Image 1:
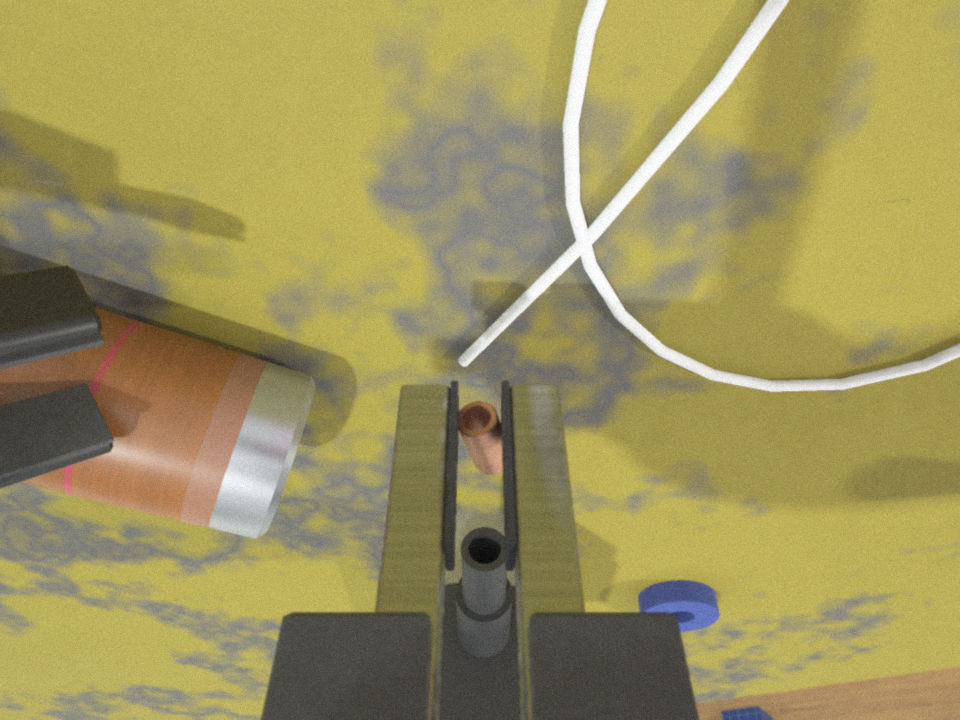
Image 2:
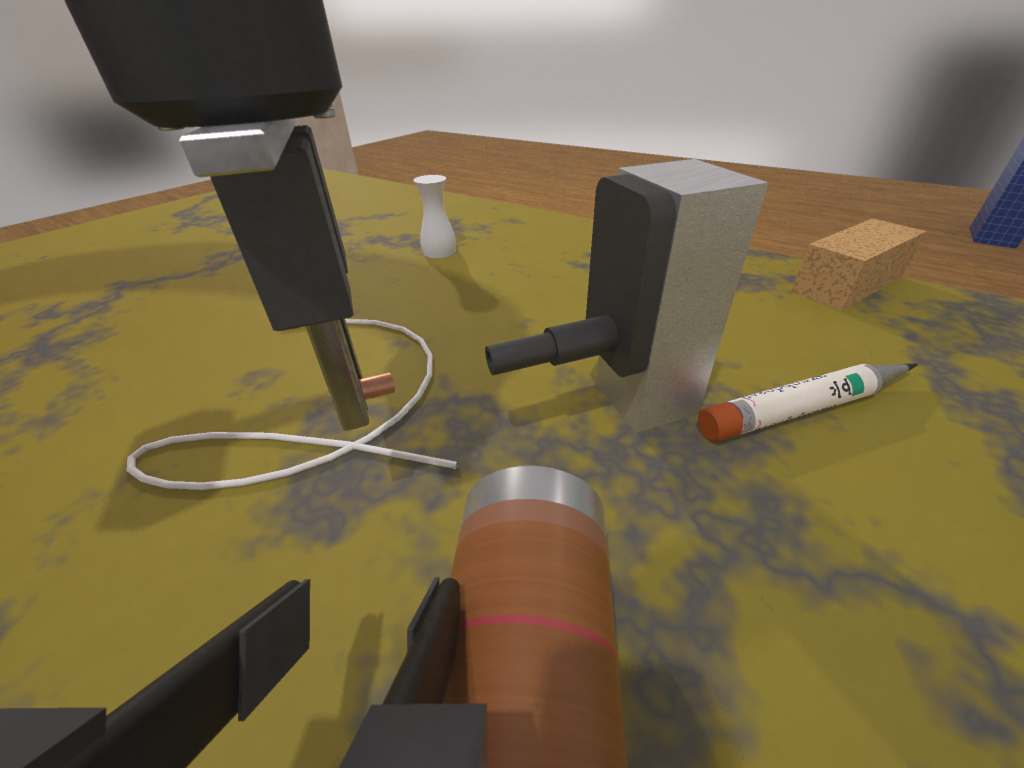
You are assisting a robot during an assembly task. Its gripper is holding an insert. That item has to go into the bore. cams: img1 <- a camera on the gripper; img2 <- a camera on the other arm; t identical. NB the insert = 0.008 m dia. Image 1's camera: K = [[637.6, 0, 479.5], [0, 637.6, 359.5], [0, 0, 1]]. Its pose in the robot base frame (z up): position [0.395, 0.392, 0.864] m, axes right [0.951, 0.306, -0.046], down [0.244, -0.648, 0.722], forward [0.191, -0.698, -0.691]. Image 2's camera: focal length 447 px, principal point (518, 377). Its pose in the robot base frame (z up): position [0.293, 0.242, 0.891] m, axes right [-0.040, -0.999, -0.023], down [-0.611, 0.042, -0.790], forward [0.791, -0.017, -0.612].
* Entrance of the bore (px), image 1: (484, 548)
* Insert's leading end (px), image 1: (492, 457)
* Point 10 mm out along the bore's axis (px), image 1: (484, 528)
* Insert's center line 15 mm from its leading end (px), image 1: (477, 420)
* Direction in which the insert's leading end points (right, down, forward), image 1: [0.21, 0.59, 0.78]
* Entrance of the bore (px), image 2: (489, 360)
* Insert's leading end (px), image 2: (391, 382)
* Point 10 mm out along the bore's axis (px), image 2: (465, 366)
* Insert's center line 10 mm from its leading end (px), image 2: (364, 389)
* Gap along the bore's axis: 38 mm
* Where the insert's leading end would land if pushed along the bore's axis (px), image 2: (488, 360)
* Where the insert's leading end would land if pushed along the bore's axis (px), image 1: (490, 546)

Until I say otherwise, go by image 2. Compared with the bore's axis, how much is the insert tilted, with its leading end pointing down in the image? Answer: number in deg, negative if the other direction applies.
-1.1

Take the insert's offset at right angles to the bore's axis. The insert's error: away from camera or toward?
Away from the camera.

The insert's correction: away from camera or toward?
Toward the camera.

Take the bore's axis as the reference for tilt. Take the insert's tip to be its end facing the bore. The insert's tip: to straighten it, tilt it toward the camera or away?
Toward, by 13.6°.

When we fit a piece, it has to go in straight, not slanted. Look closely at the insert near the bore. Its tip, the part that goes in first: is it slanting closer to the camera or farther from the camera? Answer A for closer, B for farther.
B

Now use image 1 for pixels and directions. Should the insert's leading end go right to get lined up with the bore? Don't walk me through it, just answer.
No

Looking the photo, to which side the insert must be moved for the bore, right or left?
Left
